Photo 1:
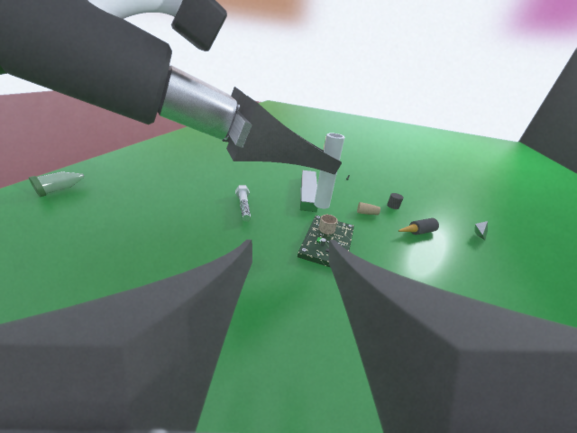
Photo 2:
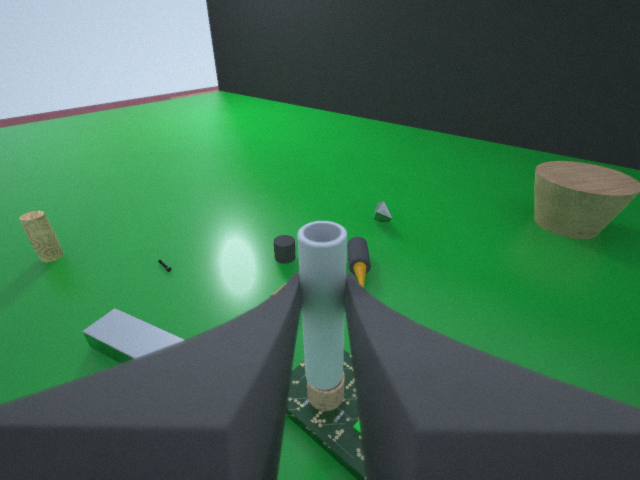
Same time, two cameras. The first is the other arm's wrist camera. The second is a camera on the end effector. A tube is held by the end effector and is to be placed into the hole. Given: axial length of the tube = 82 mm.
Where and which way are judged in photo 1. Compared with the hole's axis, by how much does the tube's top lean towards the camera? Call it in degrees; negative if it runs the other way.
-0.8

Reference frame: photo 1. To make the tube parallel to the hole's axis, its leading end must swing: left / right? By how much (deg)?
0.4 degrees left

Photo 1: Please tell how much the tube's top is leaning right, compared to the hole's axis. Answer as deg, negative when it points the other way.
-0.4

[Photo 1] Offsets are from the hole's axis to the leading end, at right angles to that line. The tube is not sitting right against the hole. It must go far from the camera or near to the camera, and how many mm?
Far from the camera, by 8 mm.
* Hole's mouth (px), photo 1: (329, 218)
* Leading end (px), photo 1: (321, 204)
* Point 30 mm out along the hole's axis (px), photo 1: (334, 198)
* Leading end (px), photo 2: (324, 372)
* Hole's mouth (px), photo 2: (325, 376)
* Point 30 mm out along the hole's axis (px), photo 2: (326, 339)
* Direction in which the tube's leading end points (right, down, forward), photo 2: [0.01, 0.85, 0.53]
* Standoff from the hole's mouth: 23 mm
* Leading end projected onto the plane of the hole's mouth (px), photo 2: (323, 400)
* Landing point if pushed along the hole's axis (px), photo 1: (318, 220)
